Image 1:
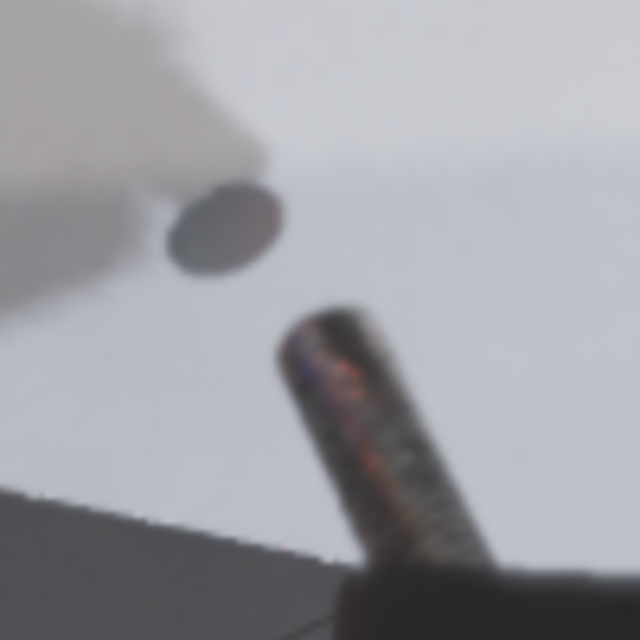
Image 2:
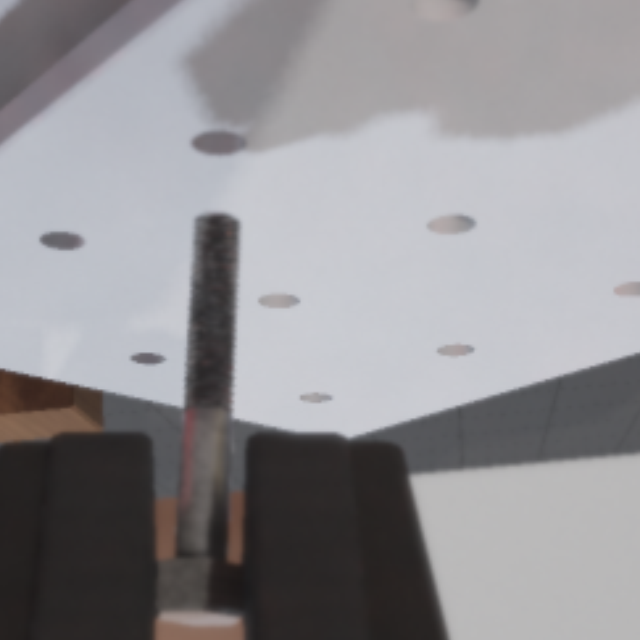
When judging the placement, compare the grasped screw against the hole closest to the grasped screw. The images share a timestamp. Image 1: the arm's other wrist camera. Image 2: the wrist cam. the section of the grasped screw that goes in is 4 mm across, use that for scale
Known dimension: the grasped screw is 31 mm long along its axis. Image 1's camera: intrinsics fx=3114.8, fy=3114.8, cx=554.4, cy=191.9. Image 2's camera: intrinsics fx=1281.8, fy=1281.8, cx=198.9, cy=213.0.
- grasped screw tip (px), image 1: (326,341)
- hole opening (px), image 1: (226,230)
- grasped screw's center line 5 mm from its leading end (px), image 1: (375,445)
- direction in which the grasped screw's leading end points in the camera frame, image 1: [-0.37, -0.67, 0.64]
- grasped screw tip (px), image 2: (217,221)
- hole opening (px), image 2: (218,143)
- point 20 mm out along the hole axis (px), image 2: (214,379)
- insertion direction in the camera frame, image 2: [0.02, -0.91, 0.41]
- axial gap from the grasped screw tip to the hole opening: 6.4 mm
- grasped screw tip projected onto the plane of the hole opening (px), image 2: (218,151)
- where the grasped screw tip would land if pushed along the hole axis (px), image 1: (262,221)
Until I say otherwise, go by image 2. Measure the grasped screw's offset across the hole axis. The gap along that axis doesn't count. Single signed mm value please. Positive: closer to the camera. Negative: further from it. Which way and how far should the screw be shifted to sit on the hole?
1.4
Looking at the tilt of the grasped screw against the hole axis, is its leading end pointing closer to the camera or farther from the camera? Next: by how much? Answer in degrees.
2° farther
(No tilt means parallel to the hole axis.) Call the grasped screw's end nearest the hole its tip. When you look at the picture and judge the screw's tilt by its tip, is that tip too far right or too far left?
The tip is too far right.
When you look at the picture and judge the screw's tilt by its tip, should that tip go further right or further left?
The tip should go further left.
